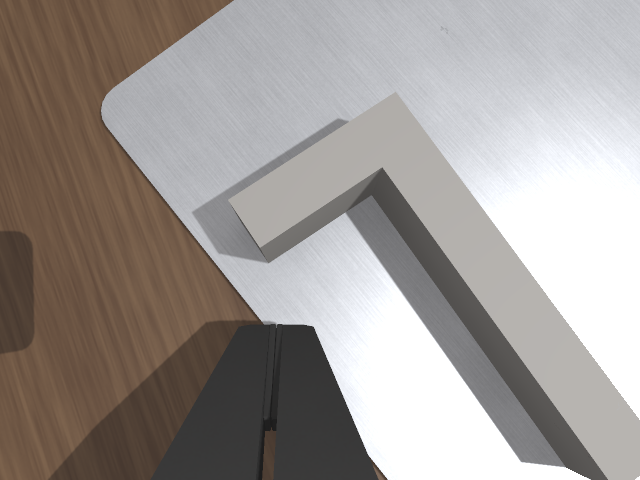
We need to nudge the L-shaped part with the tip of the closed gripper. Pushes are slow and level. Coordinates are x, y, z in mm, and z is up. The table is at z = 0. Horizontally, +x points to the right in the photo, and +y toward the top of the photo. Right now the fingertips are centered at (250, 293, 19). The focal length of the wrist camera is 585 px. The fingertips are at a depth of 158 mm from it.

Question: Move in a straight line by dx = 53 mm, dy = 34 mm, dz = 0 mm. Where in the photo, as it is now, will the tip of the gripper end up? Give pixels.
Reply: (465, 206)

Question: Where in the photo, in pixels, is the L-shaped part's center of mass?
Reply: (438, 263)

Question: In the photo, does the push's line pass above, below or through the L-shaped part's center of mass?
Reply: Above it

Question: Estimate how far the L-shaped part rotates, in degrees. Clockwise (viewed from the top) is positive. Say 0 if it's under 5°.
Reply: 11

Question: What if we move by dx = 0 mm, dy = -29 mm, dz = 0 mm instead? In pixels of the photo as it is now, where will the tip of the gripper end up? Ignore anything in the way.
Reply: (275, 443)

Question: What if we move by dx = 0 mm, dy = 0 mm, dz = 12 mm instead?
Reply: (273, 329)

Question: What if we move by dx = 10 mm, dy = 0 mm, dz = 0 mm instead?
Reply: (312, 330)

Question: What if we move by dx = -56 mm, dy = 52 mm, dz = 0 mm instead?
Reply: (82, 146)
